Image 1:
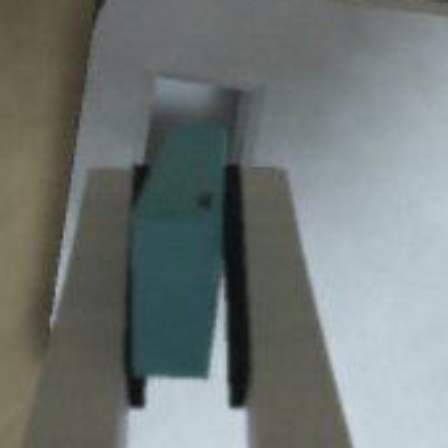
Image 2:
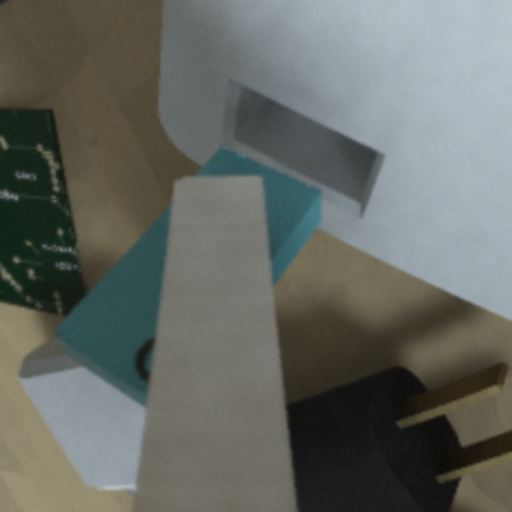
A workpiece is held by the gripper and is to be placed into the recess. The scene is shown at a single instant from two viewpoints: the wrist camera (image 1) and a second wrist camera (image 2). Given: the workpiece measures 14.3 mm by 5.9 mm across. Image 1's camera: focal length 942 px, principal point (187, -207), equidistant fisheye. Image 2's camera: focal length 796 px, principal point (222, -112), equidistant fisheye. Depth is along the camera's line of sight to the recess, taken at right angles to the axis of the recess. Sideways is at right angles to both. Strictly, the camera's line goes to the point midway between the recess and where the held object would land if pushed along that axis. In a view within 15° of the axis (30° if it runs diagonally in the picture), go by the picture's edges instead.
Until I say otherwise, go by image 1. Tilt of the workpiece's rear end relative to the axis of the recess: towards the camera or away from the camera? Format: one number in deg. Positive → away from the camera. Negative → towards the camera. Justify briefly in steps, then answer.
If it were straight, the workpiece would be seen about 19° from end-on
It's seen about 17° from end-on
Its rear end leans 19 - 17 = 2° towards the camera, so its tip points away from the camera
Final answer: -2
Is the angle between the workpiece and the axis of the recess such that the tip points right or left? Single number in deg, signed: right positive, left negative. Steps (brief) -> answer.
Tip at (199, 188)
30 mm back along its center line: (172, 292)
If it were straight, that would be at (203, 308)
The difference has a component of 30.5 px left
At about 12.73 px/mm, that's 30.5 / 12.73 = 2.4 mm
Its rear end leans asin(2.4 / 30) = 5° that way, so its tip points right
Final answer: 5
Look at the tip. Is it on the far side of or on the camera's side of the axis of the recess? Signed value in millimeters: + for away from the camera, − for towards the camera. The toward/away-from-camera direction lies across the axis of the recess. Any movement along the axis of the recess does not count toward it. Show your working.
Image 1: tip at (199, 188), recess at (191, 167)
Image 2: tip at (272, 181), recess at (296, 150)
Let g be the gap along the axis, d the offset away from image 1's camera, and s the offset to the right in image 1
s ≈ 0.7 mm
In image 1 it looks 2.3 mm out along the axis: 0.31 g + 0.95 d - 0.01 s = 2.3
In image 2 it looks 4.8 mm out along the axis: 0.79 g - 0.26 d - 0.55 s = 4.8
Solving: g = 6.6 mm, d = 0.3 mm
Final answer: 0.3
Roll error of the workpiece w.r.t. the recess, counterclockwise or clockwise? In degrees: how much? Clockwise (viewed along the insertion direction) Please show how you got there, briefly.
Across its tip, its midline runs from (171, 187) to (226, 188)
Matched to the recess, that would run from (172, 183) to (225, 192)
So it's rolled about 9° counterclockwise
Final answer: 9° counterclockwise
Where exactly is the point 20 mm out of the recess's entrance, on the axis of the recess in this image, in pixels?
(192, 230)
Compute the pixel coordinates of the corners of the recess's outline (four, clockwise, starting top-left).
(156, 79), (254, 94), (226, 250), (131, 237)
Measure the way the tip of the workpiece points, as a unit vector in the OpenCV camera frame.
[0.08, 0.13, 0.99]
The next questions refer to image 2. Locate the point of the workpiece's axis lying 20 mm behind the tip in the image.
(175, 300)
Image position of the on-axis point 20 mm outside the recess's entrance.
(212, 259)
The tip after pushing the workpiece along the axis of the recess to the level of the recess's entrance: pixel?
(298, 147)
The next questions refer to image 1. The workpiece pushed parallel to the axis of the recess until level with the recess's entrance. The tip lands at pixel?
(198, 169)
